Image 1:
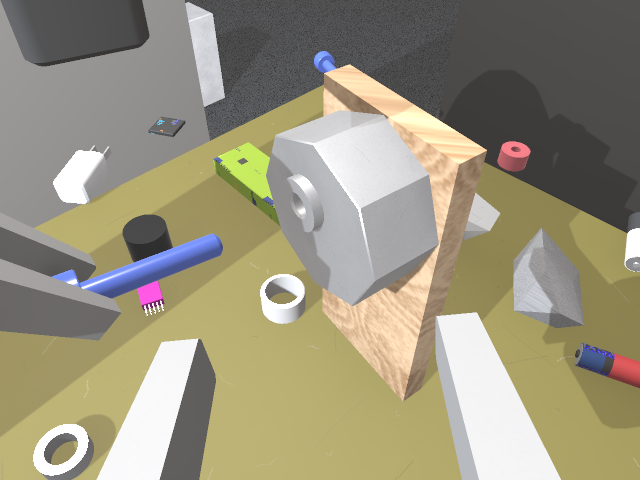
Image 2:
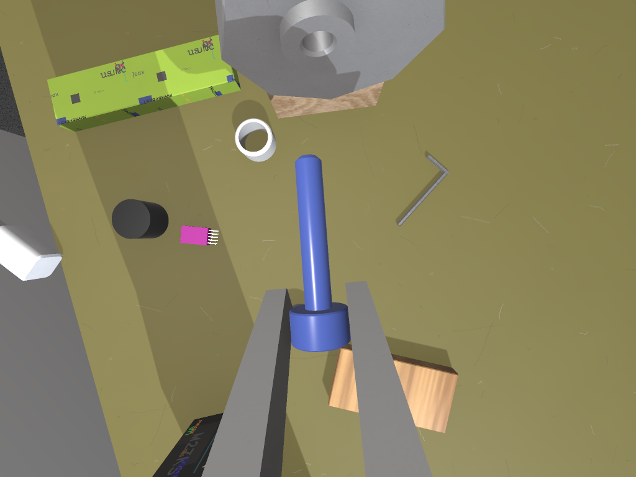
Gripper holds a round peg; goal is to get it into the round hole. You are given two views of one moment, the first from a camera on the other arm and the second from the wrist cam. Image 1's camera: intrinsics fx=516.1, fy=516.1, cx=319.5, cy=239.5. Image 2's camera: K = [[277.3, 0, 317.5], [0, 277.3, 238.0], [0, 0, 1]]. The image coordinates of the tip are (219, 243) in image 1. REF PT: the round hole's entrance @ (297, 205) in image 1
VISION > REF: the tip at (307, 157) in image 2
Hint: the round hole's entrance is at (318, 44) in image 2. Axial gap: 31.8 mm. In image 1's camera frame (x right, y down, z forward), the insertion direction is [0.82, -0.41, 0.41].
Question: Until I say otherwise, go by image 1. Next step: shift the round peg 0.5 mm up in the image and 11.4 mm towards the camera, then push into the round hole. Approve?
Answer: No. Swing the round peg's back end 4° down in the image, pivoting on its tip. Then make that move, and guide it straight in.
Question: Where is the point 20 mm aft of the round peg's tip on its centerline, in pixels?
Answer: (170, 262)
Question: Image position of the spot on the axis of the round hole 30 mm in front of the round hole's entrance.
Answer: (230, 236)
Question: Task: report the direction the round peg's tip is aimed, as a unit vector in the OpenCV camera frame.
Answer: [0.83, -0.35, 0.43]
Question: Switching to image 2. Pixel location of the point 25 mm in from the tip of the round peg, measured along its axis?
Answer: (313, 229)
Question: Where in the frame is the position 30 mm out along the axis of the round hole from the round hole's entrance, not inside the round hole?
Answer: (328, 141)
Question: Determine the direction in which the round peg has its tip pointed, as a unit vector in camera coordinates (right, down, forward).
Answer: [-0.07, -1.00, 0.04]
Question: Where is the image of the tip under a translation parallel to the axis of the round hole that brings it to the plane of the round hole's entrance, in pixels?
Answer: (297, 64)
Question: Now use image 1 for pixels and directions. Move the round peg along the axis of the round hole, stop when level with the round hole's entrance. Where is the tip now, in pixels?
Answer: (288, 211)
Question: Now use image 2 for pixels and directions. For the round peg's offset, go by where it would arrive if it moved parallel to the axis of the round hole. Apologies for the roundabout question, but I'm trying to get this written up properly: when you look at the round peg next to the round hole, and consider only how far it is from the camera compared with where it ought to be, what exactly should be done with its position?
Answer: Move it closer to the camera
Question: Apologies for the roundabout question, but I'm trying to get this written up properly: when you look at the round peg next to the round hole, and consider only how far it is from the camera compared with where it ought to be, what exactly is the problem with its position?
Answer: It's too far from the camera
